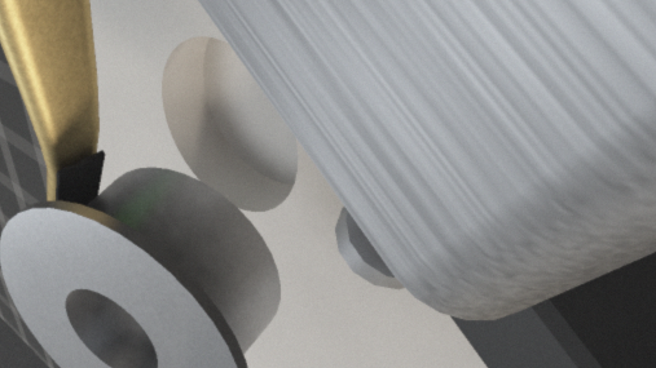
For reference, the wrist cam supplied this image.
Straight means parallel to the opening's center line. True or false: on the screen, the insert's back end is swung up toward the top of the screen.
False

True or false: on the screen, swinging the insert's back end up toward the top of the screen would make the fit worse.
False

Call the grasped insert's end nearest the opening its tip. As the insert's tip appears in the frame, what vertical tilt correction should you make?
Tip tilted down

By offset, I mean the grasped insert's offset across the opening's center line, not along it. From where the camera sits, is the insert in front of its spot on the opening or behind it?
in front

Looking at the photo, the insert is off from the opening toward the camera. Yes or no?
Yes

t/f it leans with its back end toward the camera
true

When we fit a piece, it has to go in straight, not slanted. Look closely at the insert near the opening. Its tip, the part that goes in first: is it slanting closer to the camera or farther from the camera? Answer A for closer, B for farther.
B

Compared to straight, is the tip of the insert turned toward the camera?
No

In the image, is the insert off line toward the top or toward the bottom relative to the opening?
Toward the bottom
